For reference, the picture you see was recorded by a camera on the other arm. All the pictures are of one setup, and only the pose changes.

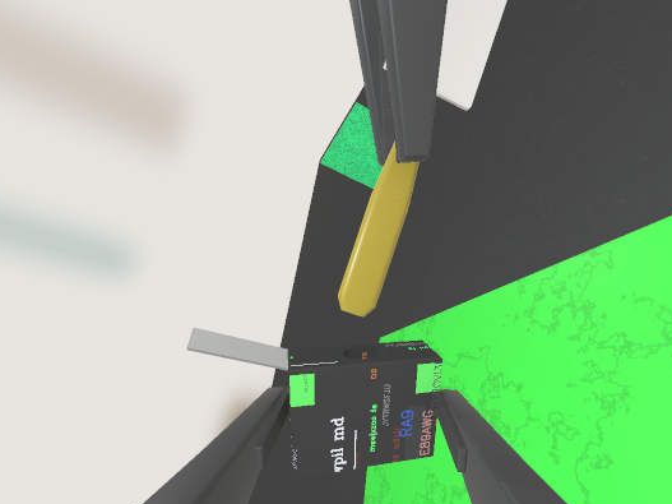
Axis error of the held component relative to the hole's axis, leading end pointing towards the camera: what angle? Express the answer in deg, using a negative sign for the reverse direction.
14
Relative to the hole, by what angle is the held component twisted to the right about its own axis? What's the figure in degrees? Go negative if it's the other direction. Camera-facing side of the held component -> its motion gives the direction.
-4
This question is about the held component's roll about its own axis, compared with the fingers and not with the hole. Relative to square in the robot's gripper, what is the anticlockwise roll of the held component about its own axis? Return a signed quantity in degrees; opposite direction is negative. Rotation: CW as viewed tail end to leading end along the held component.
-7
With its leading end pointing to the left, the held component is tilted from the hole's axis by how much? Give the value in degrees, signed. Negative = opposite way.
17

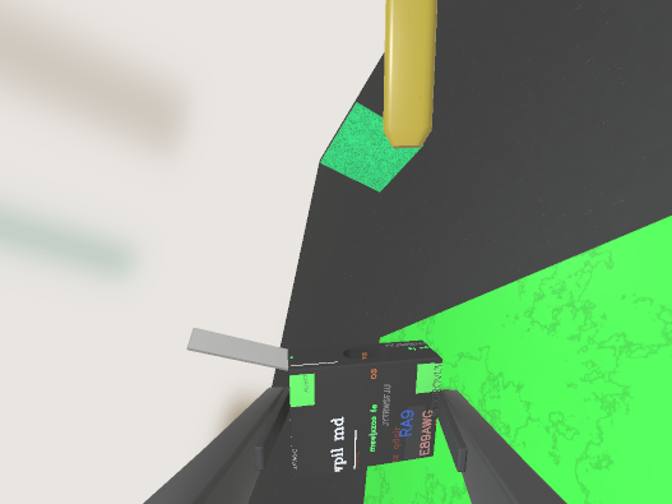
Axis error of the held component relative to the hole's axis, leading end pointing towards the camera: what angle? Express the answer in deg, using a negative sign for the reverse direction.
4
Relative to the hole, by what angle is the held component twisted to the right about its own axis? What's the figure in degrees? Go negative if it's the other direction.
-25
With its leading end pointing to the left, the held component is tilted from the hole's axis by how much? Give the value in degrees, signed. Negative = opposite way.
-1
